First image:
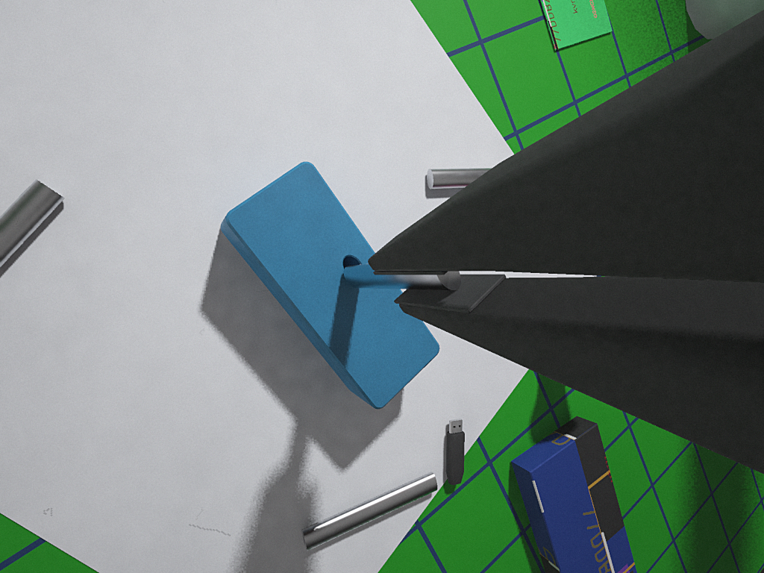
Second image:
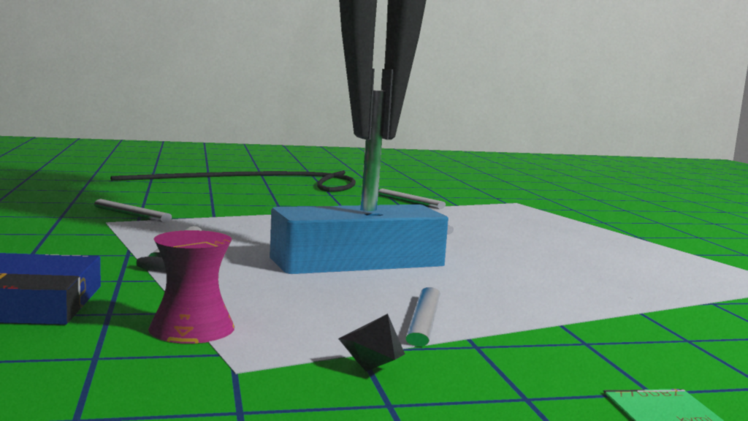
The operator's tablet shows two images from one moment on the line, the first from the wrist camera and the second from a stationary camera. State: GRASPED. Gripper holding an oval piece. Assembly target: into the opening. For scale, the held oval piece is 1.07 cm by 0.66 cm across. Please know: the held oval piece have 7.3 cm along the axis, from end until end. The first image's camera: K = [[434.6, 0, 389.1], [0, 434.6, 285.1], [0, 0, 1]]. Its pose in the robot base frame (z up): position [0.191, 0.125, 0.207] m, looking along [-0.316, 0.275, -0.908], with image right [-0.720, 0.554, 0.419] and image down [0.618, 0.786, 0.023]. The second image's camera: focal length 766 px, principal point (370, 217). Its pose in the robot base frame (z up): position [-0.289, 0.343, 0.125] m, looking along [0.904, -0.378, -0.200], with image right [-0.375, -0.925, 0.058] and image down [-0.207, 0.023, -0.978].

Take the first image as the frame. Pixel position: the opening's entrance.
(353, 268)

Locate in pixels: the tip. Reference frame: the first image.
(353, 277)

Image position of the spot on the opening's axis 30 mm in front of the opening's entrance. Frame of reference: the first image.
(381, 267)

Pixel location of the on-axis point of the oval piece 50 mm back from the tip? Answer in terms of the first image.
(407, 274)

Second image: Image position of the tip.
(368, 209)

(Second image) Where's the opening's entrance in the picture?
(373, 214)

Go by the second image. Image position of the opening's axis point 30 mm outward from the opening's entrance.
(376, 166)

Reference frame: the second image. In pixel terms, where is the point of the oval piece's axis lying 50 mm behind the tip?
(374, 129)

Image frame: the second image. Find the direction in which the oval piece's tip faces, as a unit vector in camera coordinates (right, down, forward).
[-0.08, 0.97, 0.21]

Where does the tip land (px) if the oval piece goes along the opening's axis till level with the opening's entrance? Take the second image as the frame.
(368, 213)

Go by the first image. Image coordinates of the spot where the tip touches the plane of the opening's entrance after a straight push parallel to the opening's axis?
(351, 277)

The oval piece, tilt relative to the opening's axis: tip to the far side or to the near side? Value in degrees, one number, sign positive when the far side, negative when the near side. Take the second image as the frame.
1

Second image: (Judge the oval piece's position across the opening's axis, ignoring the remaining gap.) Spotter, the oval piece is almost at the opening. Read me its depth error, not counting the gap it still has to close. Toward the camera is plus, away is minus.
-2 mm

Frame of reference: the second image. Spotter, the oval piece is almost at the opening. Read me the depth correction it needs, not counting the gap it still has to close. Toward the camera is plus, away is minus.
+2 mm

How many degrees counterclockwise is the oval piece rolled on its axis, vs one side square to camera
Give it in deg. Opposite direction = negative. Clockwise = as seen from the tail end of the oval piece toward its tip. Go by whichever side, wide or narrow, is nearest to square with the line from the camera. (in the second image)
23

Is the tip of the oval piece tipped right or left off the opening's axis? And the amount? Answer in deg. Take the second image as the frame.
Left, 1°
